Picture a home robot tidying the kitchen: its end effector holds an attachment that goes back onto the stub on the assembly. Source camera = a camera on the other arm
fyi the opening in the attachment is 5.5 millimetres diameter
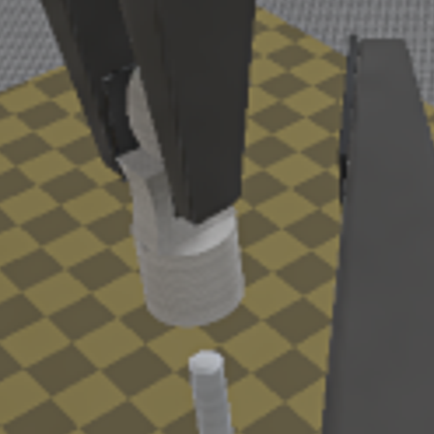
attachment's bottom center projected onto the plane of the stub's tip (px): [205, 359]
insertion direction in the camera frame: [0.02, 0.83, 0.56]

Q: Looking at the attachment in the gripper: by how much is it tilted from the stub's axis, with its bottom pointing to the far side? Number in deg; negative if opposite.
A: 0

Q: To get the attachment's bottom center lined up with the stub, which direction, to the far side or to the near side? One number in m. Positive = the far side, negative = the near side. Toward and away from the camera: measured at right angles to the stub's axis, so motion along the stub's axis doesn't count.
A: 0.0000
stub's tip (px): [204, 359]
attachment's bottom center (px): [195, 294]
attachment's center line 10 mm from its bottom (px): [187, 241]
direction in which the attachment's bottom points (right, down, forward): [0.02, 0.83, 0.56]

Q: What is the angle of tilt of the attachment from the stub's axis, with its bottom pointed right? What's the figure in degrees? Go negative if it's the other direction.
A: 0
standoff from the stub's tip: 0.0130 m
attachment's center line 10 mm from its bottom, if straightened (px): [187, 241]
